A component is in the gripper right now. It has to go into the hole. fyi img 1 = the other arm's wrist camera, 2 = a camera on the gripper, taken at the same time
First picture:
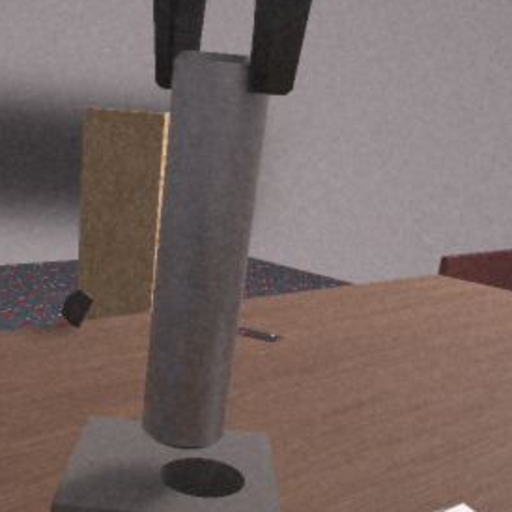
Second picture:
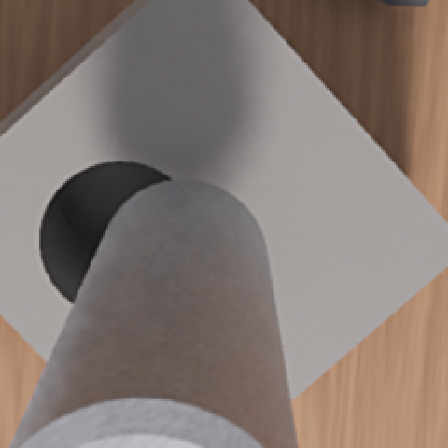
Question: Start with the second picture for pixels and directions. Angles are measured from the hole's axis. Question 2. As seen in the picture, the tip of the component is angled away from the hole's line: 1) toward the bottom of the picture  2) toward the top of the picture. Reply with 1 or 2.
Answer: 1
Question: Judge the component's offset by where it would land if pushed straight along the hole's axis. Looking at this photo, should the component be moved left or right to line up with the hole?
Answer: It should be moved left.
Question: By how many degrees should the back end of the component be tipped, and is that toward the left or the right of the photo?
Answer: 3°, toward the right.
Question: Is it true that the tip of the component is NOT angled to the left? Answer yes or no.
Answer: yes
